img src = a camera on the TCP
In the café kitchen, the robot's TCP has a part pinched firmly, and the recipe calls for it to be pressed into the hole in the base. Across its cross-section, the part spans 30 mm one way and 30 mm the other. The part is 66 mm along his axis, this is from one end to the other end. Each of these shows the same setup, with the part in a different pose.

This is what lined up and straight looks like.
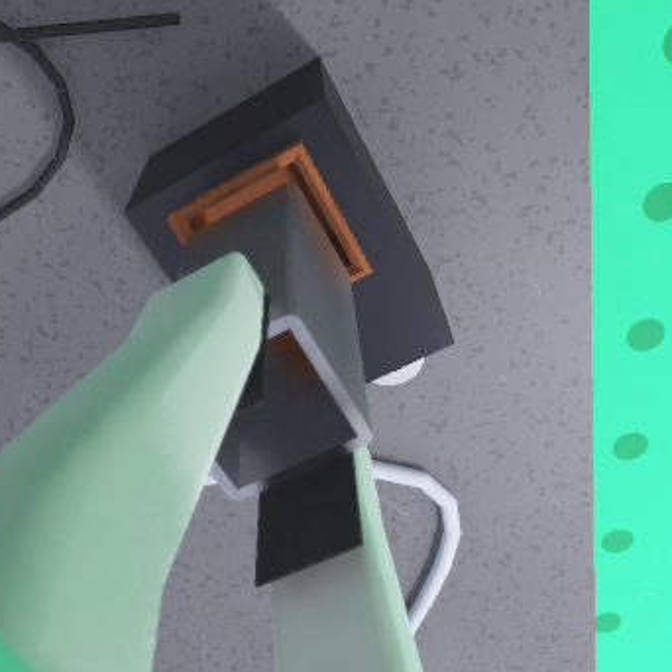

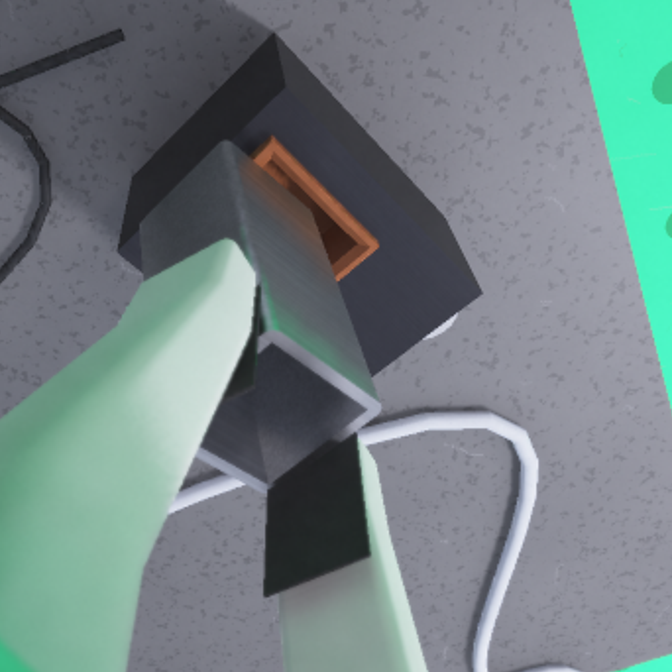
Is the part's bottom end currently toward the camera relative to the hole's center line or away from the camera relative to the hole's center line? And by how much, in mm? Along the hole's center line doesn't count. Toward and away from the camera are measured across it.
toward, 9.0 mm
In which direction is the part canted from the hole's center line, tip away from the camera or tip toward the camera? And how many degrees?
toward, 6°
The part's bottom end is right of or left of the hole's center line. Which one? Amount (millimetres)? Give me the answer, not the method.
left, 9.7 mm
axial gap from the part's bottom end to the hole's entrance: 2.4 mm

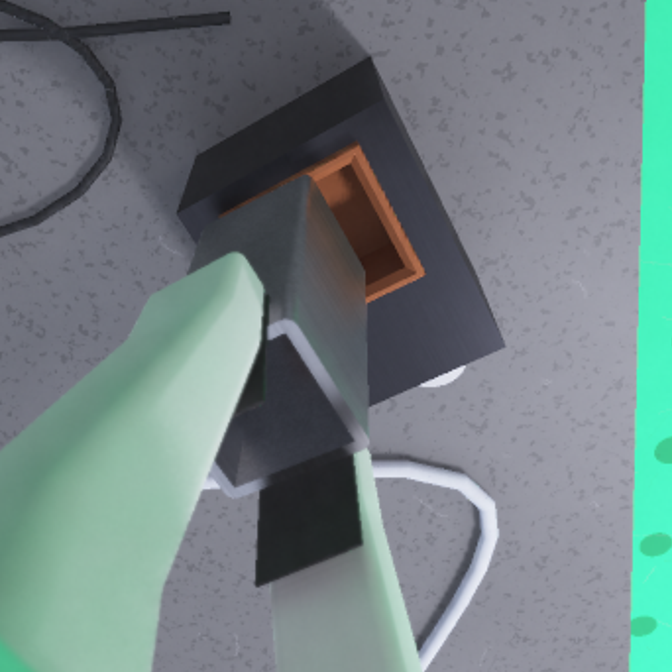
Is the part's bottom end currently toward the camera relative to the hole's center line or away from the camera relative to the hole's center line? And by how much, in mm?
toward, 1.9 mm
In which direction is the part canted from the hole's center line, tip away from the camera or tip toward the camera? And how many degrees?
toward, 1°
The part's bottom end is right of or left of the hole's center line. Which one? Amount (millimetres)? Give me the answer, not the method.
left, 9.6 mm
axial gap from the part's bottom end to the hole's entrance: 7.0 mm

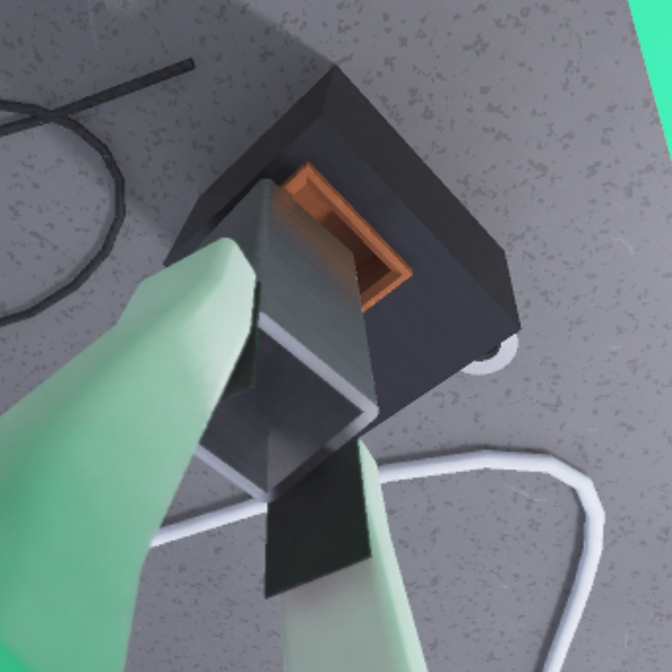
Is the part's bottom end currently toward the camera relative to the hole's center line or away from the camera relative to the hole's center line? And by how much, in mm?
toward, 3.4 mm
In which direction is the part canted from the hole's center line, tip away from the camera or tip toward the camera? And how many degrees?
away, 4°
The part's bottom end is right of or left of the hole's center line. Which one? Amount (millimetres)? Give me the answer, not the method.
left, 8.8 mm
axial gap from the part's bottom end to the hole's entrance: 6.7 mm

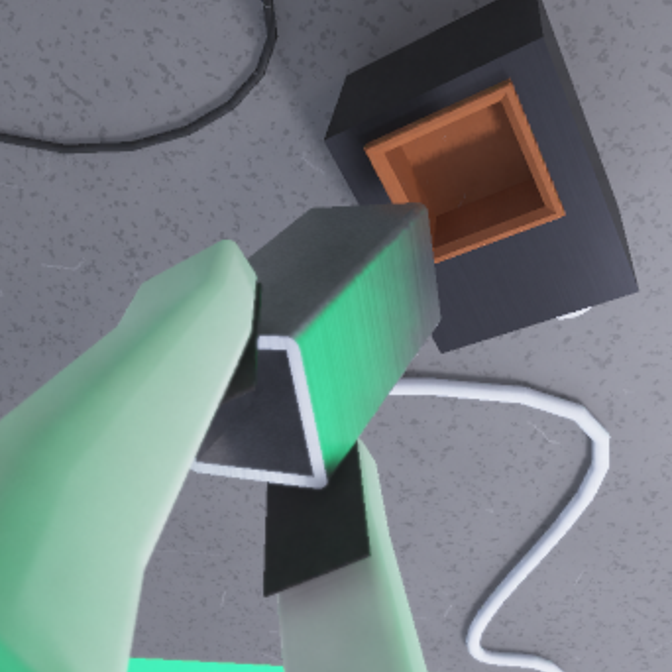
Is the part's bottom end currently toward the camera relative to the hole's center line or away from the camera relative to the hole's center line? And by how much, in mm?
away, 7.7 mm
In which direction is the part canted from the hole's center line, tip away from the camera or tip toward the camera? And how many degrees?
away, 7°
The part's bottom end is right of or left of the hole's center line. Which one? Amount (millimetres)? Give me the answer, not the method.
left, 19.5 mm
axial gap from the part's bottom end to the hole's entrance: 30.9 mm
